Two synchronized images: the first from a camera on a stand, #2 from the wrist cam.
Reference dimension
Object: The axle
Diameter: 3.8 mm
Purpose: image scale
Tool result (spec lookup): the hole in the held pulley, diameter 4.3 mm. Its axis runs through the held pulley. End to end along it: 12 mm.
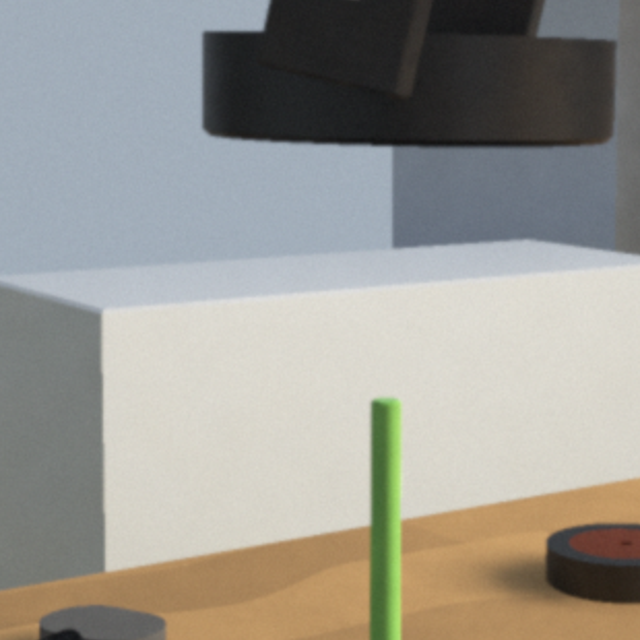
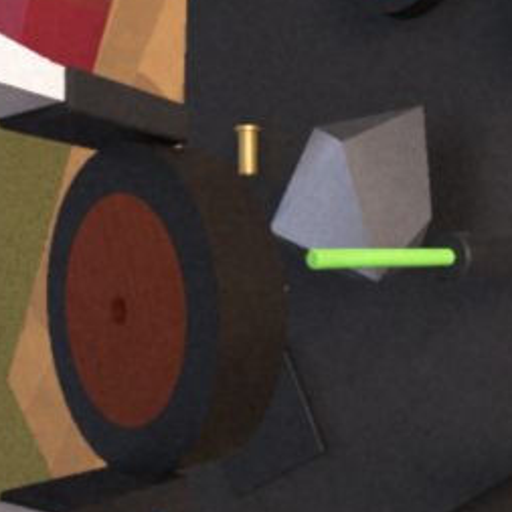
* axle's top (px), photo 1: (385, 399)
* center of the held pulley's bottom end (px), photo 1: (408, 137)
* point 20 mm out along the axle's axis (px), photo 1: (386, 239)
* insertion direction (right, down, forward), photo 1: [-0.01, 0.99, 0.11]
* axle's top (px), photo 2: (312, 258)
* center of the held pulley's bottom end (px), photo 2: (186, 307)
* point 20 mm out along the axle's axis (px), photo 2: (230, 260)
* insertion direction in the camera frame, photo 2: [0.73, -0.06, 0.68]
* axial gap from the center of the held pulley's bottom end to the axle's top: 33 mm
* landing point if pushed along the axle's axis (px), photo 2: (332, 297)
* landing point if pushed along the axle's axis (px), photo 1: (407, 413)
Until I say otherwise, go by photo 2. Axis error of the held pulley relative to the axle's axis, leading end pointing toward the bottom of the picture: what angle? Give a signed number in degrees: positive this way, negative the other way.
0
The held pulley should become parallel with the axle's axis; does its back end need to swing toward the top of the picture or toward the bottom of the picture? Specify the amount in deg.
0°
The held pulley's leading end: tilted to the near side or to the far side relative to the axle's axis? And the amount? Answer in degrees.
1° to the far side
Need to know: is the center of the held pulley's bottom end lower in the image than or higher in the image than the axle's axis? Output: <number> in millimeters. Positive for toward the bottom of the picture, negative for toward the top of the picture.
7
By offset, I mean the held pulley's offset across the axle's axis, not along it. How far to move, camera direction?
5 mm away from the camera.
